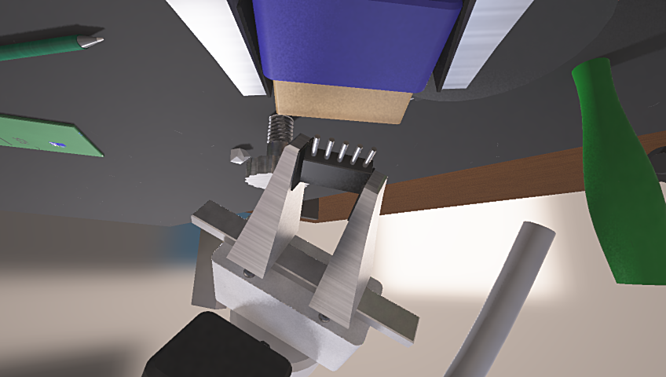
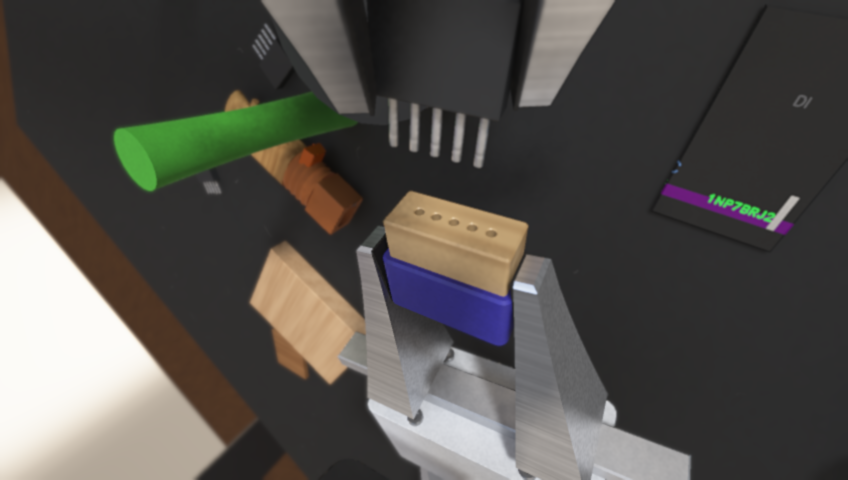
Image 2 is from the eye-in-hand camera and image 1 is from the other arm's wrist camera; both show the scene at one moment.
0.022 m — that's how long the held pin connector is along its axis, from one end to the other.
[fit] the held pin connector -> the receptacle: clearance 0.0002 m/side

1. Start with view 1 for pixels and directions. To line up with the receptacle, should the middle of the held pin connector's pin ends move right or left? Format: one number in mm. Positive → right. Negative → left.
-3
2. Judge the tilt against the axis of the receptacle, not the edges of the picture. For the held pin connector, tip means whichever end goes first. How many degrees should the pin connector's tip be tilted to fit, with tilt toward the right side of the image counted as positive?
-5°
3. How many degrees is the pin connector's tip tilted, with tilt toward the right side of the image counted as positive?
5°
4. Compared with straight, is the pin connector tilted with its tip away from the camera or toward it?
It's tilted with its tip toward the camera.
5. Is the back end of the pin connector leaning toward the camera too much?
No
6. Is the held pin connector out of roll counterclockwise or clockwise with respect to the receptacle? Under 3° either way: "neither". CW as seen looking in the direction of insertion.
counterclockwise
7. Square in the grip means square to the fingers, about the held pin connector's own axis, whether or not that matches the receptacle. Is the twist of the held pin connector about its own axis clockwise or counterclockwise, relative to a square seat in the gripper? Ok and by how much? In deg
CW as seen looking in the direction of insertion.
clockwise, 20°
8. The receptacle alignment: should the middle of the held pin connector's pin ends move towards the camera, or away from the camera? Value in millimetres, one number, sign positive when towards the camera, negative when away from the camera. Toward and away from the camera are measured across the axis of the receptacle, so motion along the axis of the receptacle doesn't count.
0
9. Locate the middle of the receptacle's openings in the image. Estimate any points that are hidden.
[339, 101]
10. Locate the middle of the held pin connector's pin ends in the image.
[346, 142]
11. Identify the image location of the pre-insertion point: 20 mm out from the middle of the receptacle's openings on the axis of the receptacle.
[331, 158]
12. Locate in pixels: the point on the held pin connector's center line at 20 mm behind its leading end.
[332, 179]
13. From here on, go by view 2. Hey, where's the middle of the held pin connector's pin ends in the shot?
[435, 154]
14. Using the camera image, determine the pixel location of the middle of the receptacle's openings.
[454, 221]
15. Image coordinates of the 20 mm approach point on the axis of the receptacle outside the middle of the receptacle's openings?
[451, 115]
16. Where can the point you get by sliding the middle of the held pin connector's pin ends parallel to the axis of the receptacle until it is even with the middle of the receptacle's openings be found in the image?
[439, 216]
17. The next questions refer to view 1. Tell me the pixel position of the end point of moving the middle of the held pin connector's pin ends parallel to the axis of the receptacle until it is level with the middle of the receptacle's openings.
[354, 102]
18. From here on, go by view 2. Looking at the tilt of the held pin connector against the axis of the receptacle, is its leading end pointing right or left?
left
